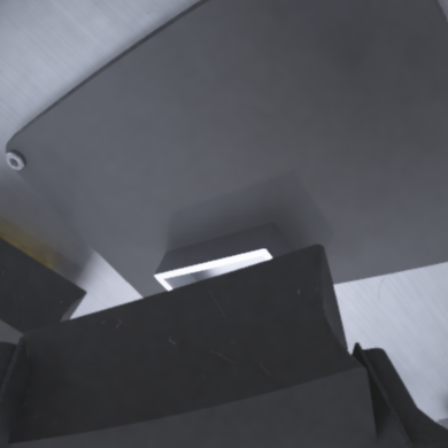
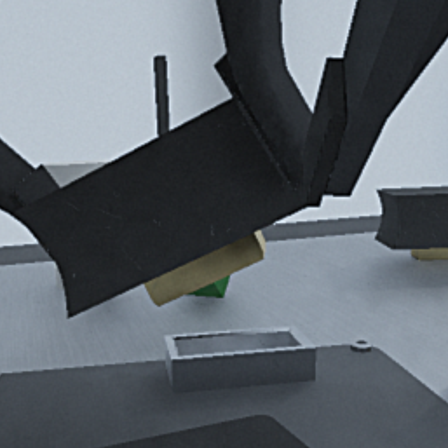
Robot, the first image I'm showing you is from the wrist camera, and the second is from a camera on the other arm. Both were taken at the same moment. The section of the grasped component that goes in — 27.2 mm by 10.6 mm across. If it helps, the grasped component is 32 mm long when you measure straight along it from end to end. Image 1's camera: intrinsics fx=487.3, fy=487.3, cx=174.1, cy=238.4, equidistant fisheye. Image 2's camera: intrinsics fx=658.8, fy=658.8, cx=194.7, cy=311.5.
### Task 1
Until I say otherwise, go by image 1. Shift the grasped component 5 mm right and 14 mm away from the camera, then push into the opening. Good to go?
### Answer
Not yet. Tilt the grasped component's rear end 19° left and 15° away from the camera, pivoting on its leading end. Roll it 16° counterclockwise, as seen from its rear end. Then make that move, and push it straight in.
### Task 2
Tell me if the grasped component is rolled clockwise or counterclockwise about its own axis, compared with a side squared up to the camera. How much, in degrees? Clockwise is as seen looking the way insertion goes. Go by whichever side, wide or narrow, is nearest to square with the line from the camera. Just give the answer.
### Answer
Counterclockwise, 19°
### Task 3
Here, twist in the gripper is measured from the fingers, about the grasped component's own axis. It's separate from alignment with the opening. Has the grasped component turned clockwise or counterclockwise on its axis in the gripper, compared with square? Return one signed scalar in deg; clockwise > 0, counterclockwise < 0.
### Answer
-25
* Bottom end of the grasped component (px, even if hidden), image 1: [190, 317]
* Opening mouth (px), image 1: [226, 288]
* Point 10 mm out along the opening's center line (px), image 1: [213, 320]
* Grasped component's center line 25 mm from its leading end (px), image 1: [194, 425]
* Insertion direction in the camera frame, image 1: [0.36, -0.71, 0.60]
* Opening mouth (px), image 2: [237, 341]
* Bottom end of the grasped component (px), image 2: [212, 278]
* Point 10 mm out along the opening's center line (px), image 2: [236, 303]
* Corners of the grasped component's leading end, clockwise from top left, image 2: [167, 294], [265, 249], [264, 259], [158, 306]
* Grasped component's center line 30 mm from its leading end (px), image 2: [152, 155]
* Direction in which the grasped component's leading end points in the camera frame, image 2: [0.44, 0.87, 0.20]
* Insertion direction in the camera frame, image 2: [0.04, 0.96, 0.27]
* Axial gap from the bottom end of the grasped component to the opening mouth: 20 mm
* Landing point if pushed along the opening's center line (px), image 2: [215, 361]
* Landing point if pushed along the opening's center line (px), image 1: [219, 247]
